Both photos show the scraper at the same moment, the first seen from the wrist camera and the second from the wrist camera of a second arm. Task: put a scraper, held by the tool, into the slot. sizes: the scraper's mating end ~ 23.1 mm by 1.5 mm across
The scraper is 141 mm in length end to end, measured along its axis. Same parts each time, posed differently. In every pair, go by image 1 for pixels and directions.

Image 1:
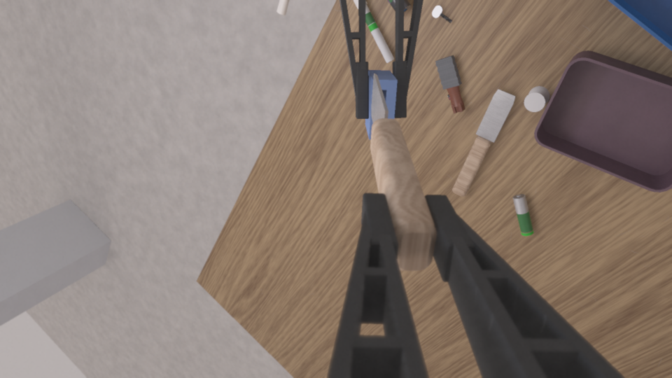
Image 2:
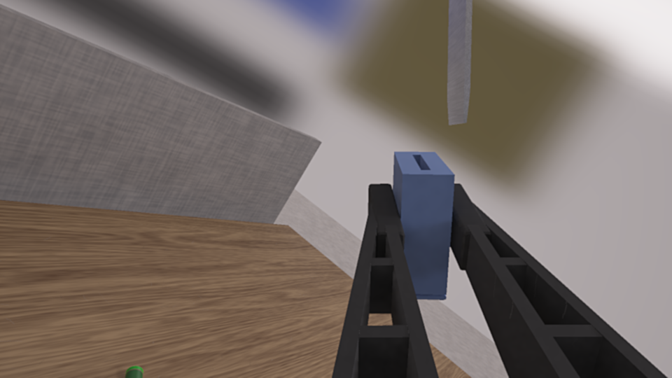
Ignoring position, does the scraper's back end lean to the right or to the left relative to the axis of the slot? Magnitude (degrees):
1 degree right
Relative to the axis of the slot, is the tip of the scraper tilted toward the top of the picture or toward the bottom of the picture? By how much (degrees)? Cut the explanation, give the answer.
8 degrees up
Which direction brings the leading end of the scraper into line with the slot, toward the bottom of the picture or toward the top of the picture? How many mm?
13.8 mm down
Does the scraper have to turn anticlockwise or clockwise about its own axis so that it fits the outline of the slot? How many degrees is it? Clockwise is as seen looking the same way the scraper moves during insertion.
0 degrees
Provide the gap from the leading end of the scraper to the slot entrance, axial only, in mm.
13.4

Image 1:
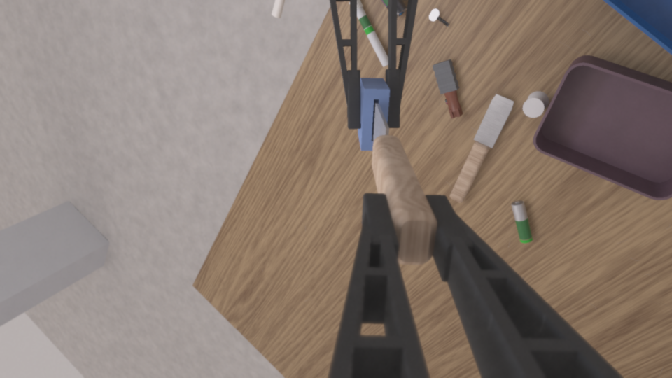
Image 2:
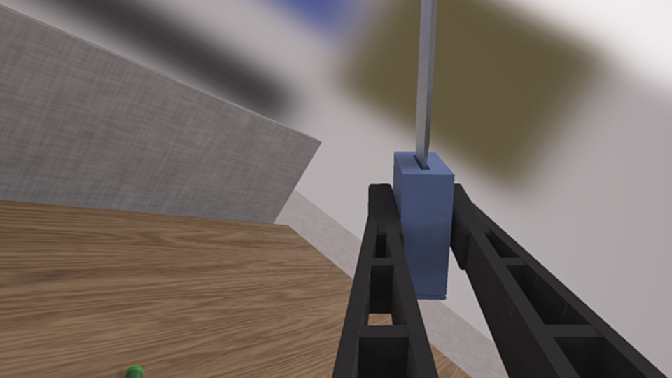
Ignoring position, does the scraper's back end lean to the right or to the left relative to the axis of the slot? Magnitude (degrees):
0 degrees
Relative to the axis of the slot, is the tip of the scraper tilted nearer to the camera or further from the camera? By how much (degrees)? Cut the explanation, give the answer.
0 degrees
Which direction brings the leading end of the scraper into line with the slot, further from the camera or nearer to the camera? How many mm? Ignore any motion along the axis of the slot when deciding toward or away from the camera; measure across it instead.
0.0 mm
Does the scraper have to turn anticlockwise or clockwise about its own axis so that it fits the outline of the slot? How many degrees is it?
0 degrees
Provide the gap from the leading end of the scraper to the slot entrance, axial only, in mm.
0.1
